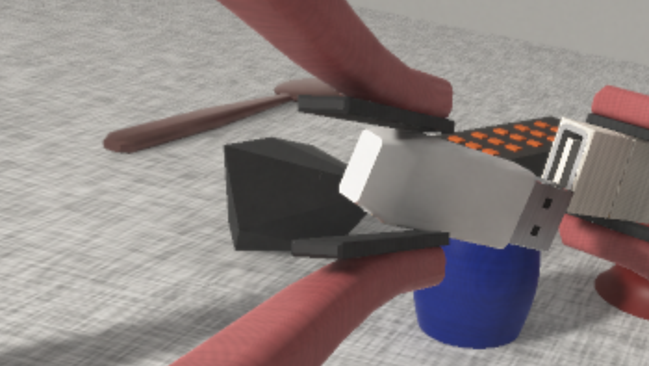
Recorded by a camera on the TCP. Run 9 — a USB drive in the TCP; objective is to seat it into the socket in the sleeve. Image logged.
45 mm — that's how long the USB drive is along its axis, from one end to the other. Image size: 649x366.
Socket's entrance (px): (563, 164)
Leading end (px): (553, 217)
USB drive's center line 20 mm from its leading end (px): (476, 196)
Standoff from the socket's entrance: 3.6 mm
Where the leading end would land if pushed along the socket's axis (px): (566, 219)
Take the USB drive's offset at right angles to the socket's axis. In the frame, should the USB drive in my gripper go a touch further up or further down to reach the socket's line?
up
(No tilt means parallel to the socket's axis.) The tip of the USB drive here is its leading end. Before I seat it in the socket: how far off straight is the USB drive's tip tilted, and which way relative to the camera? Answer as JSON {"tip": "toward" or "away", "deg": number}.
{"tip": "toward", "deg": 2}
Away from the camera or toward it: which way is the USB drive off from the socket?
toward
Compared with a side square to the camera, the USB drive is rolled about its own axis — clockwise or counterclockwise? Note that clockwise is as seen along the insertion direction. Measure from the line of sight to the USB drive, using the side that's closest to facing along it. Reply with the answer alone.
Clockwise
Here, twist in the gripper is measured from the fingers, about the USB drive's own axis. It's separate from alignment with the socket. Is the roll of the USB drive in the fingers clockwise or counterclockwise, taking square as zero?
Clockwise
